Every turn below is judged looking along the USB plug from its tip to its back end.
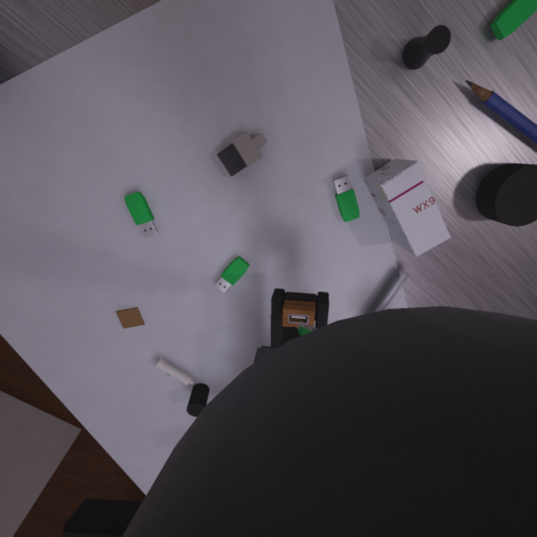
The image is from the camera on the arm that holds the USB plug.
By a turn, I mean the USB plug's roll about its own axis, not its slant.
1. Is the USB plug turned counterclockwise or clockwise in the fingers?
Counterclockwise
